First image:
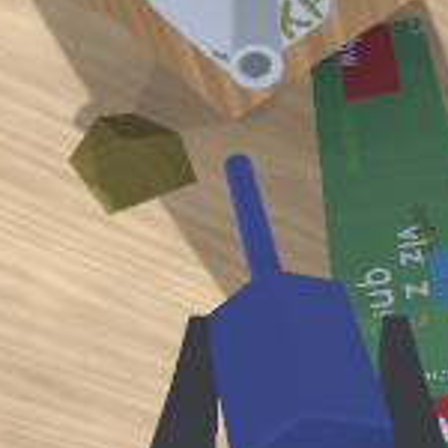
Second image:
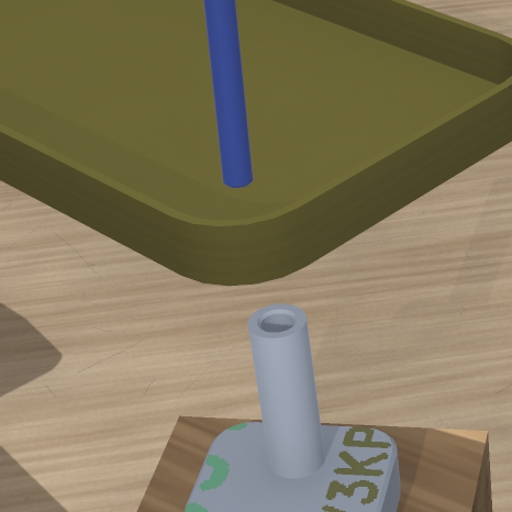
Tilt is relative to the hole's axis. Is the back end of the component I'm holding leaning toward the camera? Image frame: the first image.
Yes.
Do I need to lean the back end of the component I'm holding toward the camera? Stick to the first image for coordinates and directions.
No.
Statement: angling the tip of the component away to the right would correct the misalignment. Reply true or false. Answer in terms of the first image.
true
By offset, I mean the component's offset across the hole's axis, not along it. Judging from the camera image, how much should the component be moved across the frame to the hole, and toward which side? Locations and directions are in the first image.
3 mm toward the right
